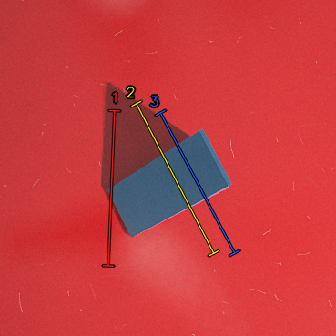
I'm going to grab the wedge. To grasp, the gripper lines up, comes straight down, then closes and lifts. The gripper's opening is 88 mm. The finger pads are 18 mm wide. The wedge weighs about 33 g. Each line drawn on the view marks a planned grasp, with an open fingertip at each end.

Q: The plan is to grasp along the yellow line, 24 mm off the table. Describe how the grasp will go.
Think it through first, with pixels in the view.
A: Open fingertips: (136, 103) and (213, 253)
Way in: clear.
The fingers overlap it by 4 mm from their tips.
Width at the pads: 30 mm
Once gripped, the pads press on it head-on.
Weight: about 33 g
Center of mass: (179, 181), 4 mm horizontally from the middle of where it's gripped
The pads can hold that.
Answer: It's held firmly, and lifts cleanly.
